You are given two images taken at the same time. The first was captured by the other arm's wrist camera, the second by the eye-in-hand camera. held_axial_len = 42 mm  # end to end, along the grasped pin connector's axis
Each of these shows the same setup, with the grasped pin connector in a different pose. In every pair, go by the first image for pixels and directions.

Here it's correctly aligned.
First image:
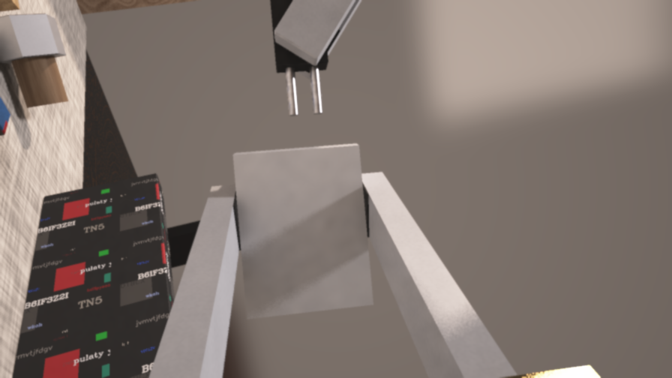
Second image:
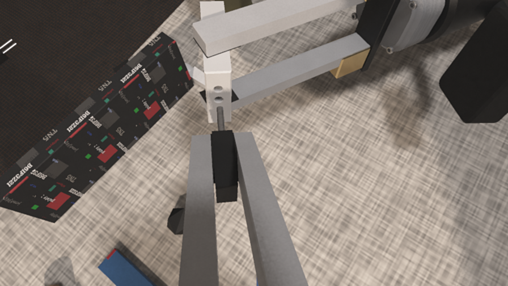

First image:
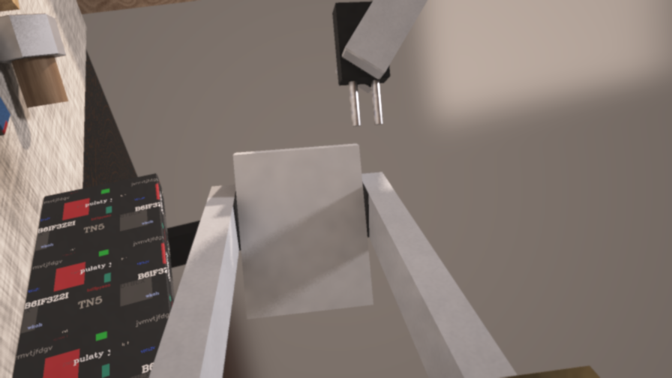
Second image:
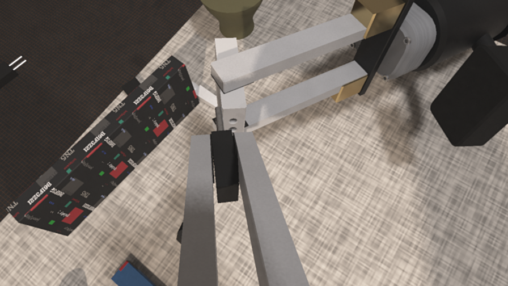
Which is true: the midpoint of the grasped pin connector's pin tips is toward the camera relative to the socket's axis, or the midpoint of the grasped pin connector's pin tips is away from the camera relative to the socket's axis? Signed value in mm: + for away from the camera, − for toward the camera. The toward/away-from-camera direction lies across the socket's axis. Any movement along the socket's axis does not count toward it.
11

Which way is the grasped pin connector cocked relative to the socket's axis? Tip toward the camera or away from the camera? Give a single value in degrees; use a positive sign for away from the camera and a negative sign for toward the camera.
1

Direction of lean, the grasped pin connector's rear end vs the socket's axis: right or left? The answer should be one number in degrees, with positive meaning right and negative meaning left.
0

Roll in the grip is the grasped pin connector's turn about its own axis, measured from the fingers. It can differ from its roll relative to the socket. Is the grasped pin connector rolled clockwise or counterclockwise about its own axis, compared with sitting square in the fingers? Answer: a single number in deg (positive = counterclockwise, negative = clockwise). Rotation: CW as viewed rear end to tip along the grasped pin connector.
0

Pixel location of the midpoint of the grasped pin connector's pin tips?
(367, 125)

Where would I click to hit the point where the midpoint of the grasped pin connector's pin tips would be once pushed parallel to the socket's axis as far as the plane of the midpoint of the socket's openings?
(369, 147)

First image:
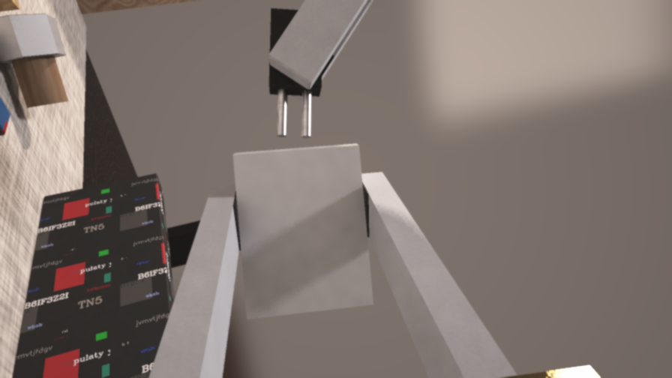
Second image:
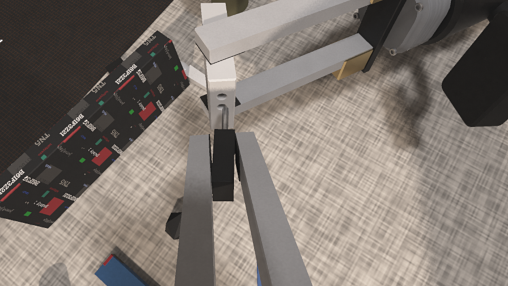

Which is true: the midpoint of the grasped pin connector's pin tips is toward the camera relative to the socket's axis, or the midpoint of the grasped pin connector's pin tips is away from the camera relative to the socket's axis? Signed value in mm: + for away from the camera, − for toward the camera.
-2

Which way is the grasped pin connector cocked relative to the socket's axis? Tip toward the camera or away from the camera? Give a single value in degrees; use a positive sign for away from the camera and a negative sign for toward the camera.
-7

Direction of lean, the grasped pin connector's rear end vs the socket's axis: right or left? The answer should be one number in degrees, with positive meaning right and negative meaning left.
6

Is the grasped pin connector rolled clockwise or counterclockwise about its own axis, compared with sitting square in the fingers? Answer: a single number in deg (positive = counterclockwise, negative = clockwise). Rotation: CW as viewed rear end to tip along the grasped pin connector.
0

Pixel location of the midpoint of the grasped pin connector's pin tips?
(294, 136)

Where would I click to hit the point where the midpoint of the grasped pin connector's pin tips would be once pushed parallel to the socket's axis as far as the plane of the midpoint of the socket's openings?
(295, 149)

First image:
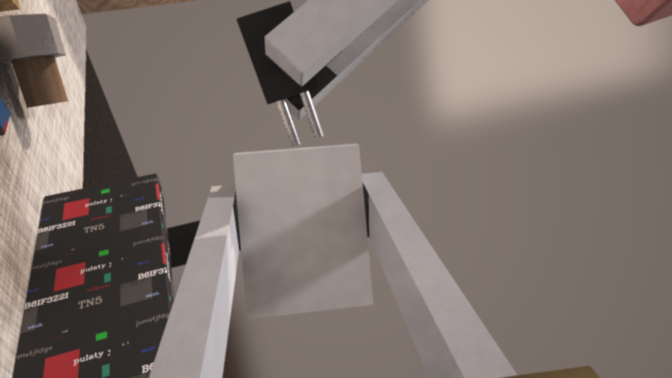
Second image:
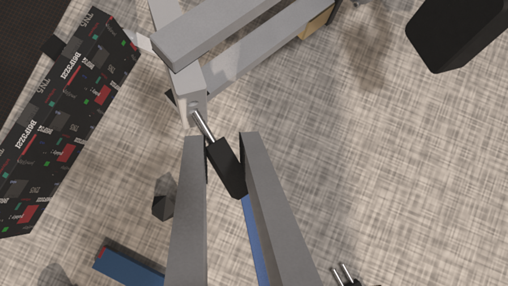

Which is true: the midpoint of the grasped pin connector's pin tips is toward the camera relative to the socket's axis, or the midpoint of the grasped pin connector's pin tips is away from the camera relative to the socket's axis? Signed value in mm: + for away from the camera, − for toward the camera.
0

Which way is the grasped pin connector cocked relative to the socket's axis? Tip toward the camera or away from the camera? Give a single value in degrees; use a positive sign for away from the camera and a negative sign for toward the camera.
16

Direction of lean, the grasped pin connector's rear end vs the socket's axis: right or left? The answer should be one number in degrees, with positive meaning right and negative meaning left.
-14

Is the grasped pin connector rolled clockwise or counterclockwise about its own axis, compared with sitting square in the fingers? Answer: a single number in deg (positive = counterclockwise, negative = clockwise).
-8

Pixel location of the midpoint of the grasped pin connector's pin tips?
(308, 140)

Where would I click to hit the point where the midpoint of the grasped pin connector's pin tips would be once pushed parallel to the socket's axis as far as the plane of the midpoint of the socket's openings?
(308, 149)
